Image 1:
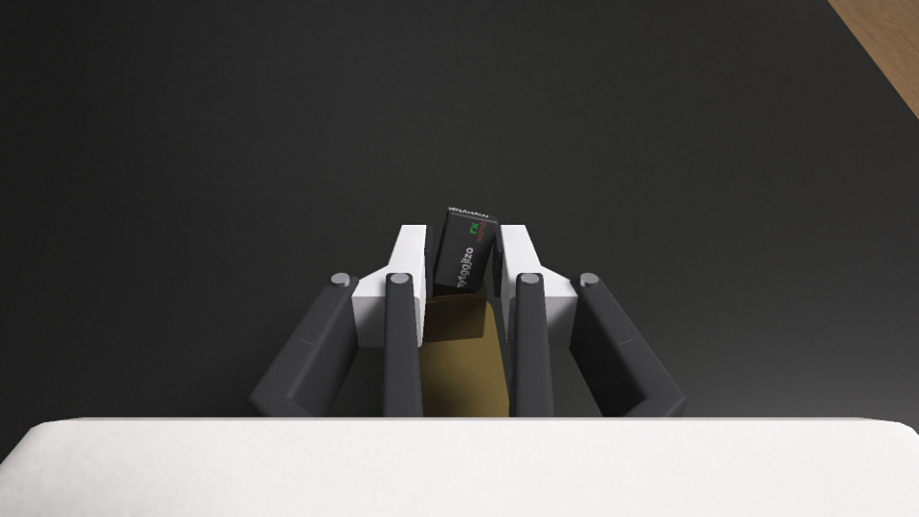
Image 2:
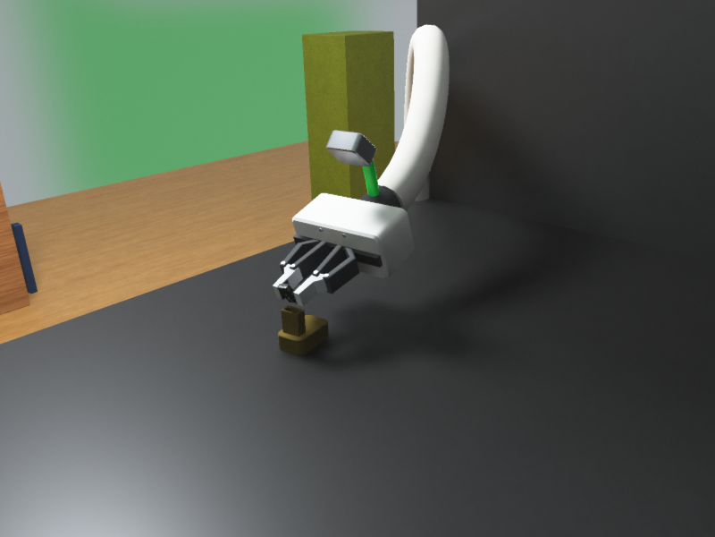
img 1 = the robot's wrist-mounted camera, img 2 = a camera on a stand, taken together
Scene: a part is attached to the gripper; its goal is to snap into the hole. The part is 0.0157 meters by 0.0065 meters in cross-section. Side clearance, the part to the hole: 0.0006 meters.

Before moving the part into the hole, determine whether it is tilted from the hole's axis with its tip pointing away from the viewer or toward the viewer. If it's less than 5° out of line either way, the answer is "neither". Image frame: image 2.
Away
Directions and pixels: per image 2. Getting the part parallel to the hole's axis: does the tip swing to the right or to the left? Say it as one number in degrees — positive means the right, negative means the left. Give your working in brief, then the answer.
Tip at (295, 300)
20 mm back along its center line: (284, 288)
If it were straight, that would be at (293, 283)
The difference has a component of 9.7 px to the left
At about 0.95 px/mm, that's 9.7 / 0.95 = 10.2 mm
Its rear end leans asin(10.2 / 20) = 31° that way, so its tip points to the right
Answer: -31
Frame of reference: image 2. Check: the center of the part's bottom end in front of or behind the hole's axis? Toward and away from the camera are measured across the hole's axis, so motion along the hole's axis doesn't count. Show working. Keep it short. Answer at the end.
Image 2: tip at (295, 300), hole at (292, 309)
Image 1: tip at (455, 283), hole at (452, 284)
Let g be the gap along the axis, d the offset away from image 2's camera, and s the offset to the right in image 2
s ≈ 3.4 mm
In image 2 it looks 9.5 mm out along the axis: 0.9 g + 0.43 d = 9.5
In image 1 it looks 0.1 mm out along the axis: 0.58 g - 0.58 d - 0.57 s = 0.1
Solving: g = 8.3 mm, d = 4.8 mm
Answer: Behind
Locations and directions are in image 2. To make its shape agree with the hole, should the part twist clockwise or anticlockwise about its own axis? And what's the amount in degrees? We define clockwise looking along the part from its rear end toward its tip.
6° anticlockwise
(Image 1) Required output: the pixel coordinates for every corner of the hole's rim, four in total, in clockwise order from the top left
(427, 277), (475, 273), (478, 291), (428, 295)
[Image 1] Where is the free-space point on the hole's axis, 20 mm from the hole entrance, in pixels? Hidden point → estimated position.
(452, 246)
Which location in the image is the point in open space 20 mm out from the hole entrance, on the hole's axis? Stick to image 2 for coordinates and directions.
(291, 292)
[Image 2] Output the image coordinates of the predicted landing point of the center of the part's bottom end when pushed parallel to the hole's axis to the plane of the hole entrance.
(295, 307)
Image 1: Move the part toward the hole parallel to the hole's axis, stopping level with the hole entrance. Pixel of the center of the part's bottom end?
(455, 298)
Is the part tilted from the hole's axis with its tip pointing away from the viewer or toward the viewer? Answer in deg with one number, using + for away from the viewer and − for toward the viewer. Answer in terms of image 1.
-30
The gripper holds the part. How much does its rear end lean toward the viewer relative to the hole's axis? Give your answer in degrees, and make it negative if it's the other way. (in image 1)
-30
